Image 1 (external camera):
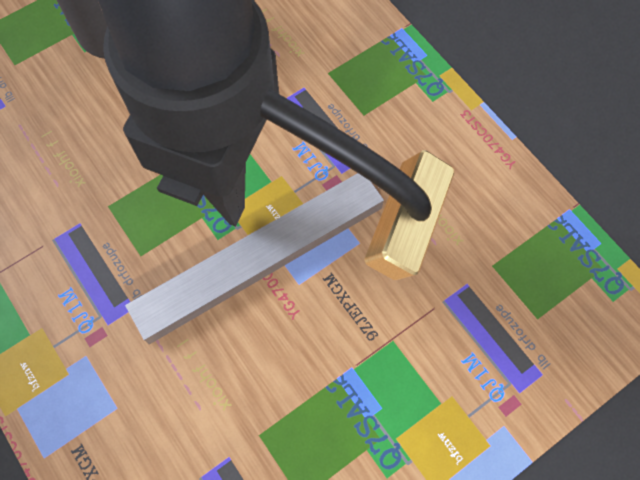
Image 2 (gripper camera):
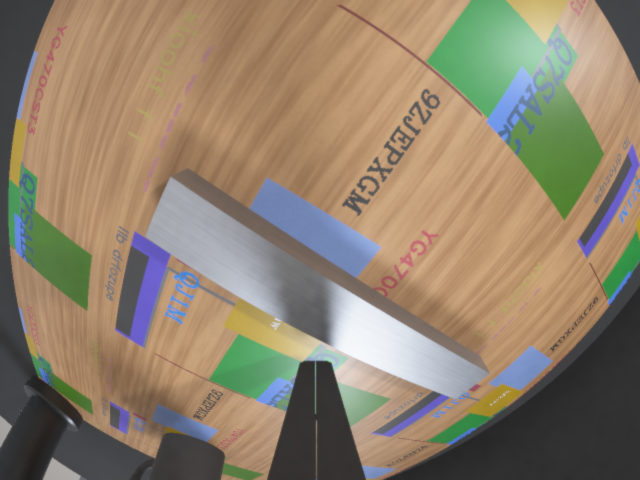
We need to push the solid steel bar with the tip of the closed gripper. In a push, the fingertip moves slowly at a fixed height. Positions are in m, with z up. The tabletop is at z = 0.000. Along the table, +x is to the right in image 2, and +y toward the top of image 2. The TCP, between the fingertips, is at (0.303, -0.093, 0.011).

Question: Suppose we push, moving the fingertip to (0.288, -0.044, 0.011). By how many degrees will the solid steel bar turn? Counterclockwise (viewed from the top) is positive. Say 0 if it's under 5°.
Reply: -10
